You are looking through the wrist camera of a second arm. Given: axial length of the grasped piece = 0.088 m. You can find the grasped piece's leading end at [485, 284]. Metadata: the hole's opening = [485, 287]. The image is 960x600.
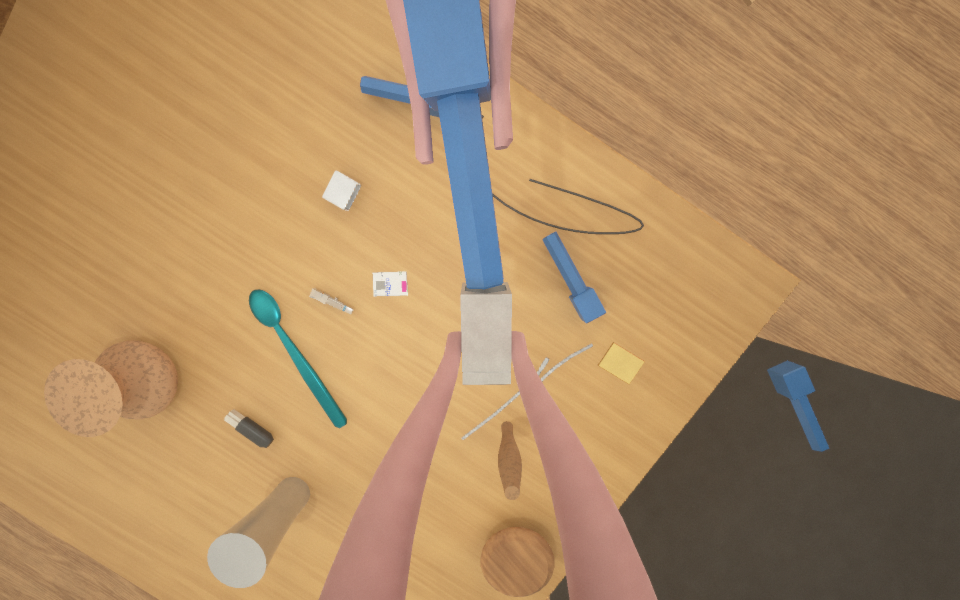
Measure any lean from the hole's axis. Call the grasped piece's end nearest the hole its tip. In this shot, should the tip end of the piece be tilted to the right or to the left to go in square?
It should be tilted to the left.
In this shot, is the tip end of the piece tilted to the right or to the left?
It's tilted to the right.
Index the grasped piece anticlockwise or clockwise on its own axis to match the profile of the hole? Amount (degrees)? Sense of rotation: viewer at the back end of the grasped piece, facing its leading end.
anticlockwise, 4.7 degrees
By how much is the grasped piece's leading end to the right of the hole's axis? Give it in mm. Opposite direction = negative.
0.2
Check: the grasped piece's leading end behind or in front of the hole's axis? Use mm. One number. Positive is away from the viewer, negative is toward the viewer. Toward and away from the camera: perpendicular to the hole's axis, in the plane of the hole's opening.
-2.5
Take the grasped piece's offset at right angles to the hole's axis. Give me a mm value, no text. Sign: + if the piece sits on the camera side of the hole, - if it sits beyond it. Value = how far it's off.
2.5
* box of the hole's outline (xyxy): [464, 283, 506, 293]
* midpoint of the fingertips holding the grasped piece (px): [462, 155]
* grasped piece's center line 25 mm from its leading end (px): [475, 214]
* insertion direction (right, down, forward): [0.01, 0.97, 0.26]
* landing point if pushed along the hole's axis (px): [486, 289]
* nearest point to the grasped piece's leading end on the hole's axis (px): [485, 283]
